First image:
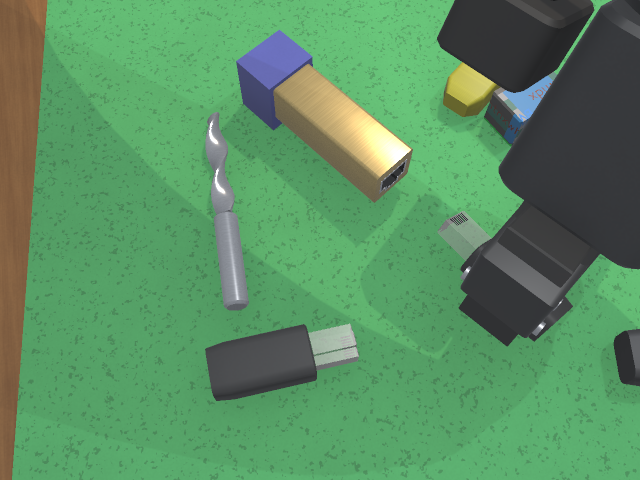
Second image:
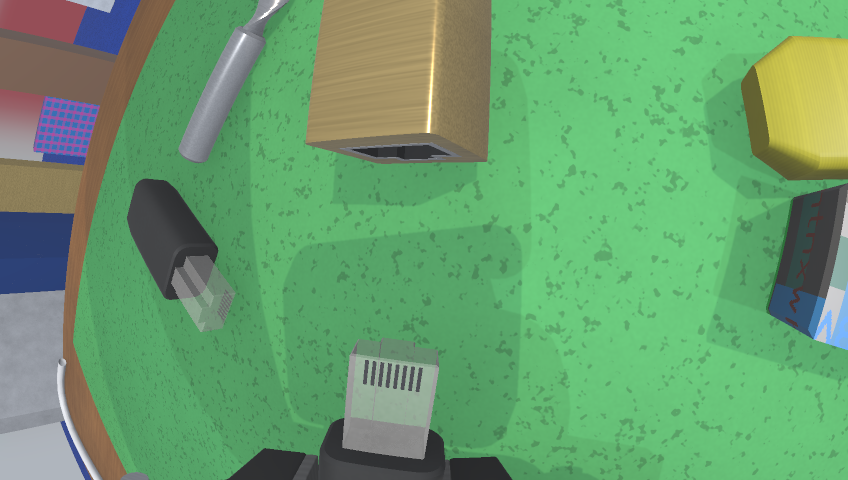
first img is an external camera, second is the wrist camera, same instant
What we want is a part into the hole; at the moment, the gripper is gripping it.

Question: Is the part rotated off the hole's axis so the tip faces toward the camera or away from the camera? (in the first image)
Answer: Away

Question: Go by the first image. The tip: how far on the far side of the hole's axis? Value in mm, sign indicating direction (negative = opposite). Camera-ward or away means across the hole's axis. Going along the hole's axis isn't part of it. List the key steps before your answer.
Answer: The first image: tip at (450, 221), hole at (393, 176)
The second image: tip at (396, 351), hole at (400, 151)
Let g be the gap along the axis, d the offset away from the first image's camera, and s the offset downward in the first image
s ≈ -1.0 mm
In the first image it looks 25.9 mm out along the axis: 0.96 g + 0.28 d = 25.9
In the second image it looks 0.9 mm across the axis (right is positive): 0.85 d - 0.52 s = 0.9
Solving: g = 26.8 mm, d = 0.4 mm
=> +0.4

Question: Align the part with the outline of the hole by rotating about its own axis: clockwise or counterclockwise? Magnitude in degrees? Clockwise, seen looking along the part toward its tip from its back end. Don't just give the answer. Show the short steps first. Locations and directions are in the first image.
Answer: Across its tip, its midline runs from (444, 229) to (456, 212)
Matched to the hole, that would run from (447, 226) to (452, 215)
So it's rolled about 27° clockwise
=> 27 degrees counterclockwise

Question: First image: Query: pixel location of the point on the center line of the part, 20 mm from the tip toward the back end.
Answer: (490, 261)

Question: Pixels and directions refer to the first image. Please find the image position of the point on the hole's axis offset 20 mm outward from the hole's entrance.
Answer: (433, 210)

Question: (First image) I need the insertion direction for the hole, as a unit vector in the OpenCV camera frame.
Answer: [-0.70, -0.65, 0.30]

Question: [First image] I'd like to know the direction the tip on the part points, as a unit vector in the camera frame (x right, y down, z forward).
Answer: [-0.63, -0.70, 0.32]

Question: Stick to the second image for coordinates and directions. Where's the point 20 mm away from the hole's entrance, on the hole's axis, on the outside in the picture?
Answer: (391, 301)

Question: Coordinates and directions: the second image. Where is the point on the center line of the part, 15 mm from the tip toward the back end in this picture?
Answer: (384, 443)

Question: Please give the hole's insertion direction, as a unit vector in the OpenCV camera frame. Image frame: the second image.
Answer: [0.06, -1.00, -0.03]

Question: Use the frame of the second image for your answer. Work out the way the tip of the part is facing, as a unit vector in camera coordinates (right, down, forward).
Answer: [0.13, -0.99, -0.08]

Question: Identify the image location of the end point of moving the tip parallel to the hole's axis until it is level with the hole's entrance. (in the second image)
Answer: (407, 151)

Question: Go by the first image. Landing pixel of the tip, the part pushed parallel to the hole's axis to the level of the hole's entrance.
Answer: (395, 174)

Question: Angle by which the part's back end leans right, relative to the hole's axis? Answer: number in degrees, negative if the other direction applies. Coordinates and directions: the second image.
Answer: -4

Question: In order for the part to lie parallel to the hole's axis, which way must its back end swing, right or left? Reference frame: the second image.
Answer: Right
